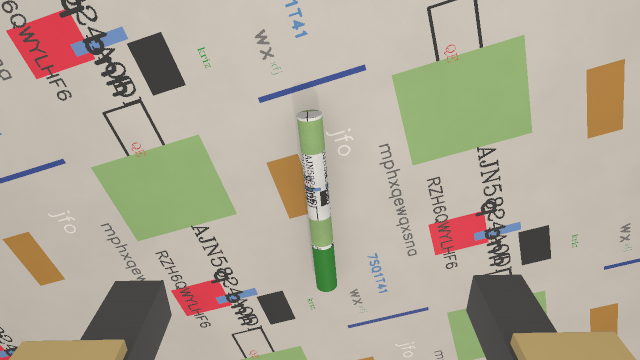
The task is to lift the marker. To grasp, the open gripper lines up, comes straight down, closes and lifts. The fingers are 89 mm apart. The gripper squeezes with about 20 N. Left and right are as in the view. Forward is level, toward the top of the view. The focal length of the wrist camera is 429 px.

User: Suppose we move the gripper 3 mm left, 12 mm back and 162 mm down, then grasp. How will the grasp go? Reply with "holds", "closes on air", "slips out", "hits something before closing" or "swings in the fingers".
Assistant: holds

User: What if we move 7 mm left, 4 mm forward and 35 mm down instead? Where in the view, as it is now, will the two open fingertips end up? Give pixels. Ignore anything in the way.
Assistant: [174, 218] and [419, 214]

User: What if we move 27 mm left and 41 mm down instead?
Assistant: [127, 219] and [363, 215]

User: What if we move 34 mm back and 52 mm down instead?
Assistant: [217, 270] and [418, 267]
